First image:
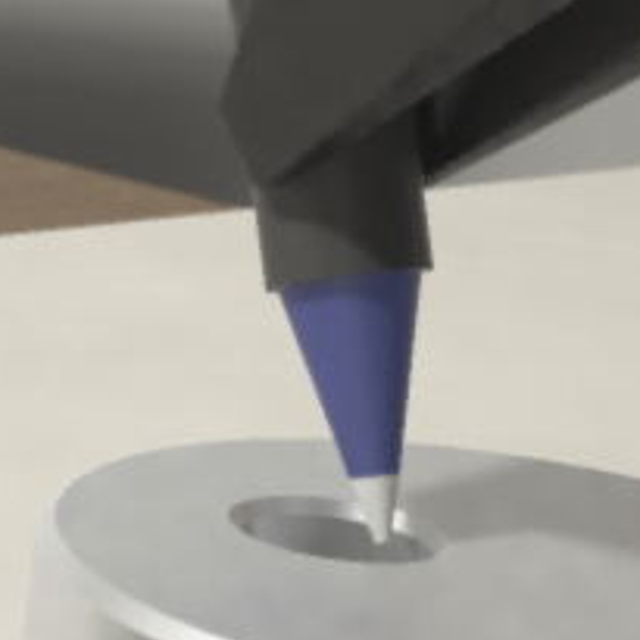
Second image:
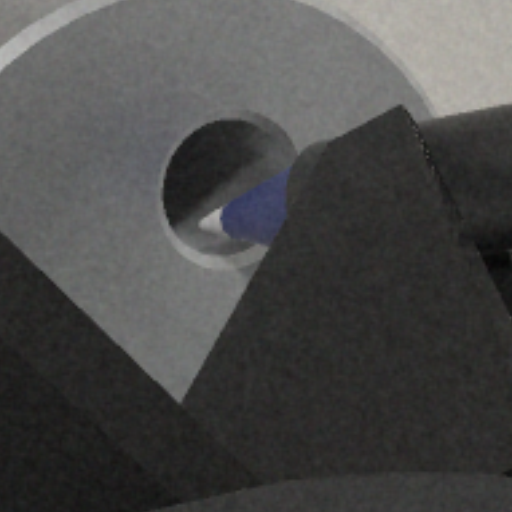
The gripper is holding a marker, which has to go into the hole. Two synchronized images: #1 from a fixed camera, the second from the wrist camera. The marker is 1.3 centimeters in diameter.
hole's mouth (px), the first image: (339, 528)

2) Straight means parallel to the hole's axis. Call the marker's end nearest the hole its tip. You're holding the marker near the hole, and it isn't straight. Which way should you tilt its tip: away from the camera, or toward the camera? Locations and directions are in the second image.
away

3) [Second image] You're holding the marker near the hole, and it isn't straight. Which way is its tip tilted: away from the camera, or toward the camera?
toward
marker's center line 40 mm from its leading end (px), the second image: (486, 181)
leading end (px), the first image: (382, 542)

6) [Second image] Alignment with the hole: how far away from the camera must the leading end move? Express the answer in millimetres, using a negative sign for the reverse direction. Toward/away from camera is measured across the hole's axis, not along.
1.7
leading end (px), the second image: (204, 224)
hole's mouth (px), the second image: (231, 190)
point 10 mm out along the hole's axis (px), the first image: (357, 404)
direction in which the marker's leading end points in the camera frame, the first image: [0.13, 0.99, 0.03]
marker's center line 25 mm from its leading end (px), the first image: (341, 218)

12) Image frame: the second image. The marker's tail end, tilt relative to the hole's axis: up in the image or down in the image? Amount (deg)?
up, 20°

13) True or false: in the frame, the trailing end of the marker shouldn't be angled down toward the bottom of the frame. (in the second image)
False
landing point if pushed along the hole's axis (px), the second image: (202, 224)
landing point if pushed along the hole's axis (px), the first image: (382, 546)
